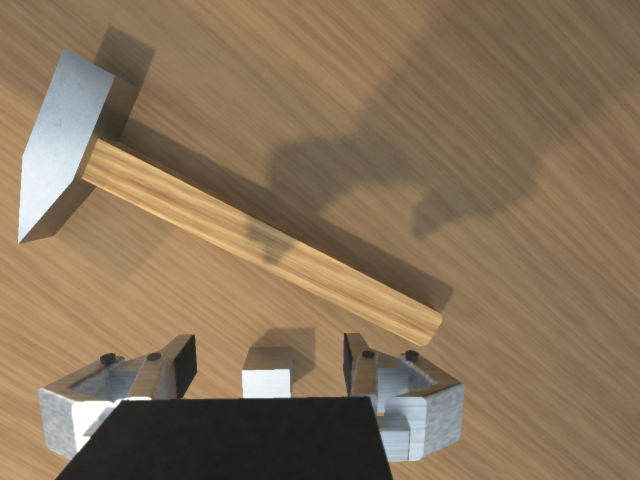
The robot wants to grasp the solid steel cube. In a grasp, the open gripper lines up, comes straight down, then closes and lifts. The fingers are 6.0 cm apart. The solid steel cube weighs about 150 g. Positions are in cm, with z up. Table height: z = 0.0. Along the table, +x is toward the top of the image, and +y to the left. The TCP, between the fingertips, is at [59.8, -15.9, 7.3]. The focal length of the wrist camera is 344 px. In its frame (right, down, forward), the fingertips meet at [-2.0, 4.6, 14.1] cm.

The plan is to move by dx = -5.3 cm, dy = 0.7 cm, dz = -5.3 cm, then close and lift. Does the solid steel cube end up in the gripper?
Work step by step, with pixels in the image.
Open fingertips: [219, 392] and [321, 390]
Their height above the table: 2.0 cm
Way in: clear.
The fingers overlap it by 0.7 cm from their tips.
Width at the pads: 2.6 cm
Once gripped, the pads press on it head-on.
Weight: about 150 g
Center of mass: [269, 378], 0.5 cm horizontally from the middle of where it's gripped
The pads can hold that.
Answer: Yes.
